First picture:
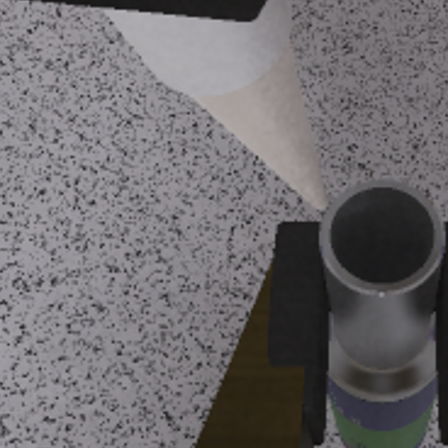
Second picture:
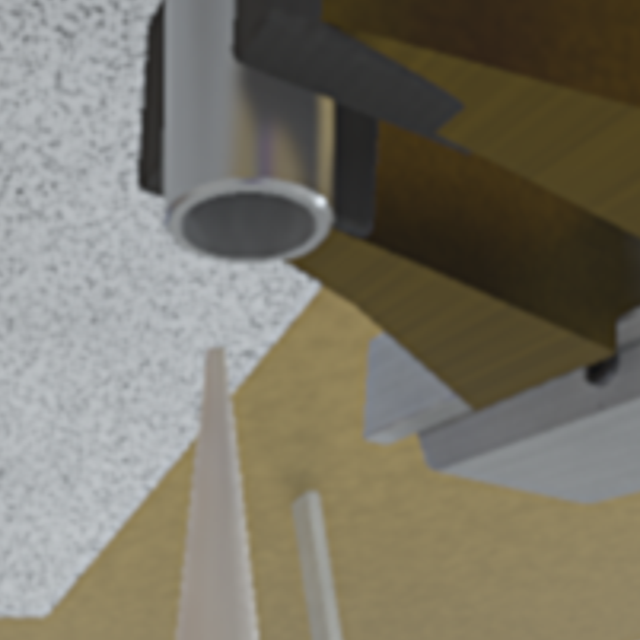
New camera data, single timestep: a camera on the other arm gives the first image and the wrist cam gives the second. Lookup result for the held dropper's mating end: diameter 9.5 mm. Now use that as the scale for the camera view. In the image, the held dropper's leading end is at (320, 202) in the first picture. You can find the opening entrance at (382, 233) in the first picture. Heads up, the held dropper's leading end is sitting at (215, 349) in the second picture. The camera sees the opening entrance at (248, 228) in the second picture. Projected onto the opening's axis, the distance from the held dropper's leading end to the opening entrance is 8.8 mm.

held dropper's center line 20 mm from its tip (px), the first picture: (271, 119)
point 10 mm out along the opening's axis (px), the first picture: (382, 197)
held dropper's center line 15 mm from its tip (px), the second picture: (216, 504)
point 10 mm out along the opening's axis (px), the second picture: (247, 336)
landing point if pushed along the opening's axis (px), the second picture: (216, 259)
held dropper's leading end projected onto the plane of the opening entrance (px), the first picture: (325, 234)

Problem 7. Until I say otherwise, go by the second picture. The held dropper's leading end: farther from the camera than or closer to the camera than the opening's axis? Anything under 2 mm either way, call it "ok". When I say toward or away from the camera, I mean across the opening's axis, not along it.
farther

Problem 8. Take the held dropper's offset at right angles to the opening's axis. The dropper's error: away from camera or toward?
Away from the camera.

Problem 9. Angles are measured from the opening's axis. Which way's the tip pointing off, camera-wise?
Toward the camera.

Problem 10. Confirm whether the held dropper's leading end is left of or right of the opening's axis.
left

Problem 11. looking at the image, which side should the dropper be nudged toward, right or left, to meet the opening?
right
